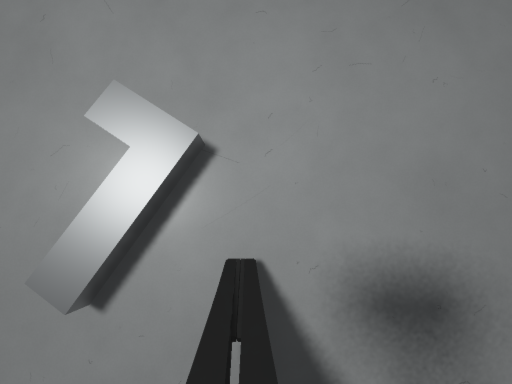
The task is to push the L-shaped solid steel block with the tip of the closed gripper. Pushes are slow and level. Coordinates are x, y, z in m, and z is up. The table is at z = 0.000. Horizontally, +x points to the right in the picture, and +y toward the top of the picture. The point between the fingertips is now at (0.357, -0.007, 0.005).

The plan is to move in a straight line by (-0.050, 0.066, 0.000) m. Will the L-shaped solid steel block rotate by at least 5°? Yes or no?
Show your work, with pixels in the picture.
The push goes from (241, 260) to (158, 147).
In the picture, it goes mostly up.
The center of mass is at (125, 185). Projected to the push's height, it's at (129, 186).
The push's line passes right of the center of mass.
Pushing up, right of the center of mass, turns it counterclockwise.
Answer: Yes
